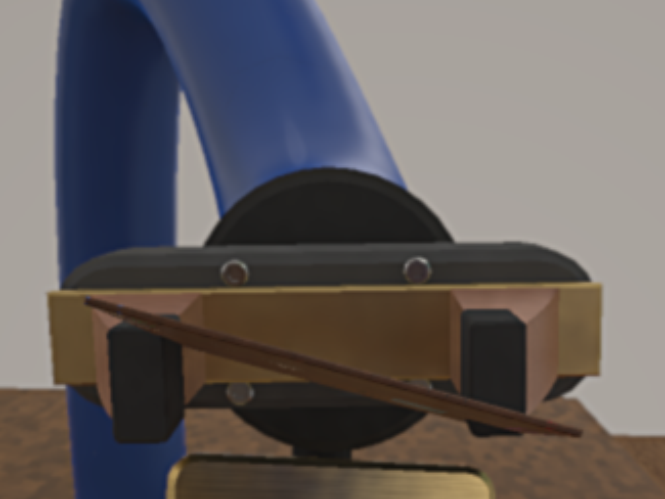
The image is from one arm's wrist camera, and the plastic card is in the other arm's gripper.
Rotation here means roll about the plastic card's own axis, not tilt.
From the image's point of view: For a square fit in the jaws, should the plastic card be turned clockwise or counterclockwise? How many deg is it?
counterclockwise, 16°
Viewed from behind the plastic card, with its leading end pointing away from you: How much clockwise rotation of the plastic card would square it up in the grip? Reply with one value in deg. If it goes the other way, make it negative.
16
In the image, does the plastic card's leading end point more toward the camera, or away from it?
toward
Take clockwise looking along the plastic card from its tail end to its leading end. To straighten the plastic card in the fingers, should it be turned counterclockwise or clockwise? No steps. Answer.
clockwise
